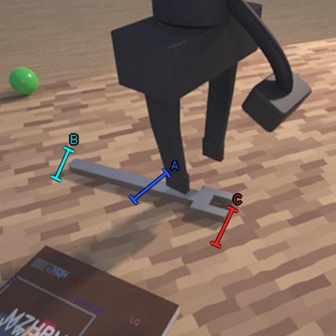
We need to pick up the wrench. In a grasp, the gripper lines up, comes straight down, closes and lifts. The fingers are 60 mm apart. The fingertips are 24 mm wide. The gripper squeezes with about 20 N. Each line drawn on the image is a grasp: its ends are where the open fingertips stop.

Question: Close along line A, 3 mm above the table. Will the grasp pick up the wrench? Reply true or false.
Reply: true
